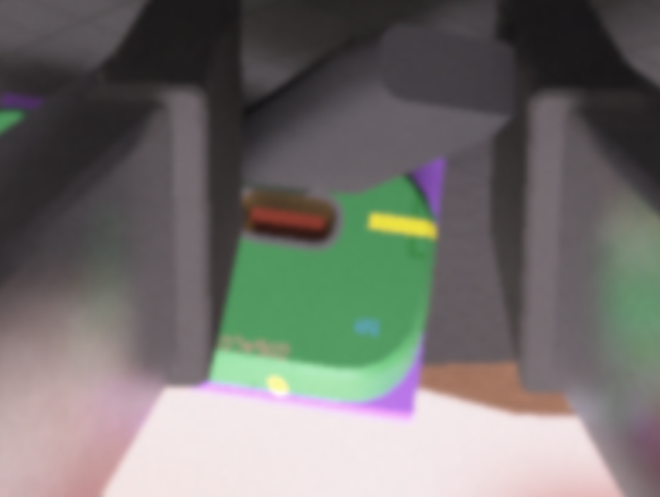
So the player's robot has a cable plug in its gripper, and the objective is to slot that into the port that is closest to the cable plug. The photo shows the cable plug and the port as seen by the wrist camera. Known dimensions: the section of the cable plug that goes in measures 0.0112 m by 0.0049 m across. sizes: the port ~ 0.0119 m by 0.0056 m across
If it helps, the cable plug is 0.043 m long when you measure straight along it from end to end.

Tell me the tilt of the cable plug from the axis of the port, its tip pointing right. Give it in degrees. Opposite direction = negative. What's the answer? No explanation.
-25
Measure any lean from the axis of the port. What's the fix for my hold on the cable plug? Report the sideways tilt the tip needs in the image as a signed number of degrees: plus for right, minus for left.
25°
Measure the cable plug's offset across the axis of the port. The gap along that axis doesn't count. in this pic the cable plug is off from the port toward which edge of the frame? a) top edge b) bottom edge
a
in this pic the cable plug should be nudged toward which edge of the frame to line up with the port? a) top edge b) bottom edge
b
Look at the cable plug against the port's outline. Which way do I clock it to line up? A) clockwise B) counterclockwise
A
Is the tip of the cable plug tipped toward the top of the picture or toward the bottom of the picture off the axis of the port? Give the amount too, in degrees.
3° up
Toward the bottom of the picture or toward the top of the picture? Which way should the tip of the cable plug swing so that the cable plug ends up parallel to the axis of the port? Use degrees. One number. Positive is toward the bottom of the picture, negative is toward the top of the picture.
3
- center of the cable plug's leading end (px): [269, 170]
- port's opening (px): [287, 216]
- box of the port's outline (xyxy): [238, 190, 336, 243]
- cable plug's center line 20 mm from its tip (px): [342, 131]
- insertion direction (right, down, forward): [0.01, 0.42, 0.91]
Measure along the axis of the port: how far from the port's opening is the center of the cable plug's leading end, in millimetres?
Unclear from nearly end-on: about 7 to 25 mm. A side view would help.
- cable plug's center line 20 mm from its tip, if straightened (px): [257, 114]
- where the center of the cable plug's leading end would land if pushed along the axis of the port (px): [277, 204]
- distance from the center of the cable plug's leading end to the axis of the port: 1.9 mm
